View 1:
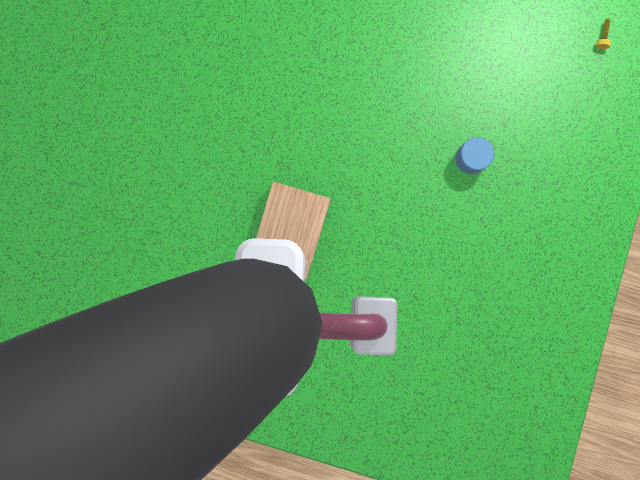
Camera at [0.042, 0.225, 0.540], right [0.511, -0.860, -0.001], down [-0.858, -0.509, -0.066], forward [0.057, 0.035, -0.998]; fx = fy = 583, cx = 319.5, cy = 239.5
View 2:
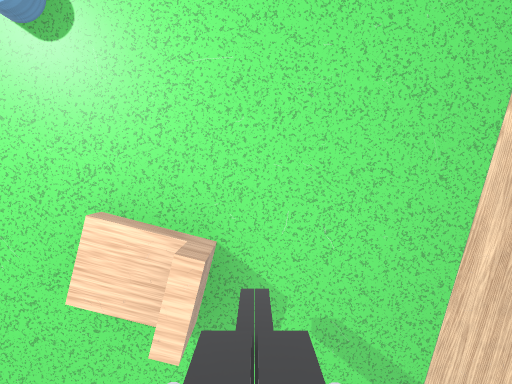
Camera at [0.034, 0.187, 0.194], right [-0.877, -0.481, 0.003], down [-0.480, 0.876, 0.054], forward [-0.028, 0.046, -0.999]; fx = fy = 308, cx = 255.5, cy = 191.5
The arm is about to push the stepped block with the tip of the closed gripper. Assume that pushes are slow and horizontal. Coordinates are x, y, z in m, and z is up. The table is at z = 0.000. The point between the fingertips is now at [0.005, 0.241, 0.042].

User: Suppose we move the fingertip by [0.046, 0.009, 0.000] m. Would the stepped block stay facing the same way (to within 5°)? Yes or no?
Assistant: No

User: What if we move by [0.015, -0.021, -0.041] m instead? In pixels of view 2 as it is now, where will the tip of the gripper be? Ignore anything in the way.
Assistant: [250, 232]

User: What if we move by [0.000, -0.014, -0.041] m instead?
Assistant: [265, 253]
